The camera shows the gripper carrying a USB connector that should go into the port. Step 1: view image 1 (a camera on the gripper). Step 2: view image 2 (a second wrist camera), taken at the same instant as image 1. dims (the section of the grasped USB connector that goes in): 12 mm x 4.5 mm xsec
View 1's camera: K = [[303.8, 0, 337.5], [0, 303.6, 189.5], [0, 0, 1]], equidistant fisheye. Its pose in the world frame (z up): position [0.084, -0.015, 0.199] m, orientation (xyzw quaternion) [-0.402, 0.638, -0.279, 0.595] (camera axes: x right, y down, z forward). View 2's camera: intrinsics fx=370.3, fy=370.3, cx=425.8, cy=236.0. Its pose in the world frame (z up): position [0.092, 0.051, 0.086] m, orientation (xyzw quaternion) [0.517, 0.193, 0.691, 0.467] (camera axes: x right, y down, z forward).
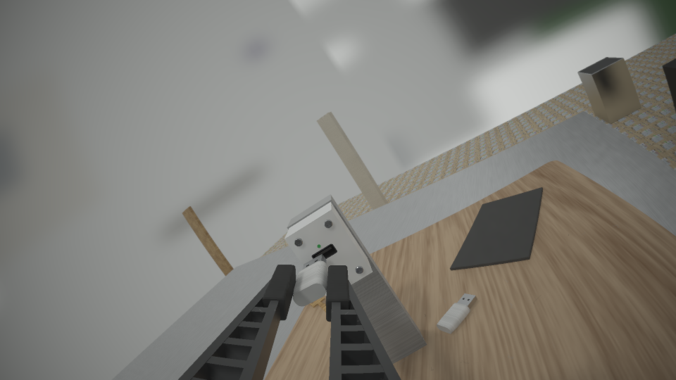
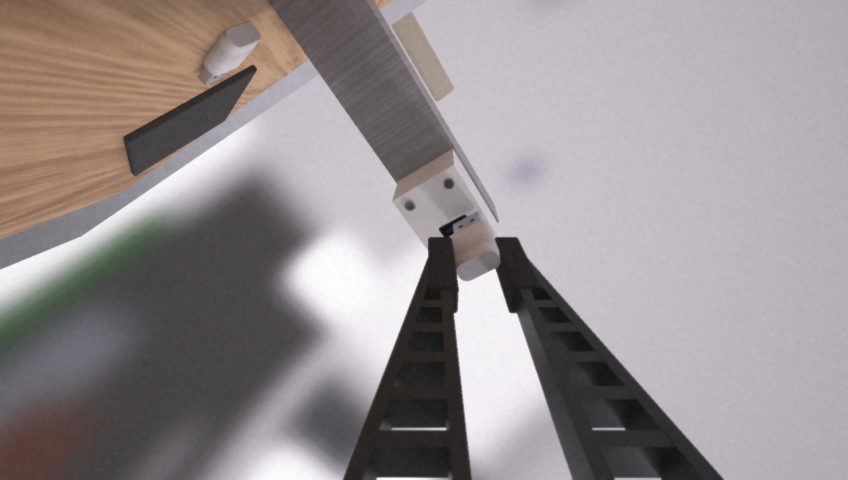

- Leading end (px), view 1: (315, 262)
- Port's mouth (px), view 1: (324, 253)
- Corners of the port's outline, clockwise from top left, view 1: (312, 256), (331, 244), (336, 251), (317, 263)
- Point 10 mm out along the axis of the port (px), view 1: (324, 260)
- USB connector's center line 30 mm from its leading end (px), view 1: (310, 289)
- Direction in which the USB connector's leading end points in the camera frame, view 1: [0.00, -0.18, 0.98]
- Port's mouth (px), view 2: (454, 226)
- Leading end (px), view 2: (467, 221)
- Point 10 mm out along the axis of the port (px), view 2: (455, 237)
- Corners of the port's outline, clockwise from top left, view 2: (439, 228), (464, 215), (470, 224), (445, 237)
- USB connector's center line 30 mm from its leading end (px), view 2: (476, 258)
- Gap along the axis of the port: 2.9 mm
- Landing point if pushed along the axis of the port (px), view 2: (467, 218)
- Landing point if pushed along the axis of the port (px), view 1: (315, 260)
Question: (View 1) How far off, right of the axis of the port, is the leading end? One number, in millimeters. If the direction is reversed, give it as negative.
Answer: -4.8
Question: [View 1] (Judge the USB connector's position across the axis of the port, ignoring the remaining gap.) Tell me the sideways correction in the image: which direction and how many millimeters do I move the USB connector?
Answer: Right, 4.8 mm
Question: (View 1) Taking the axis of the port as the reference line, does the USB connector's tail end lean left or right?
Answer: Left
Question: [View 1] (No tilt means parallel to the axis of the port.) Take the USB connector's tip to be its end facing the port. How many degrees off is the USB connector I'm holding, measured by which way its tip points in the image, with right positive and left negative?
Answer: 2°
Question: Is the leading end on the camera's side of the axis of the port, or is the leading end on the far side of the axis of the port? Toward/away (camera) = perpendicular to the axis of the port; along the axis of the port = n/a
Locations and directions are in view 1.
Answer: Far side
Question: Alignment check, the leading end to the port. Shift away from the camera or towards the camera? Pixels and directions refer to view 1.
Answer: Towards
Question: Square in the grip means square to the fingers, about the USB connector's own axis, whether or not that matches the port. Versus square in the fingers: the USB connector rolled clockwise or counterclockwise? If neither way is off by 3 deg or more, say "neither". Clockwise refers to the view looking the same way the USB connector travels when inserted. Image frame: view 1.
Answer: Counterclockwise
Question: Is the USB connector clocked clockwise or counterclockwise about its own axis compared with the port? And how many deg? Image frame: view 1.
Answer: Clockwise, 1 deg
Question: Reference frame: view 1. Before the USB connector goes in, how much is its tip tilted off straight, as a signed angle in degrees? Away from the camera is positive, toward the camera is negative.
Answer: -2°
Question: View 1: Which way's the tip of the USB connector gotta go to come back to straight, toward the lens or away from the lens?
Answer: Away
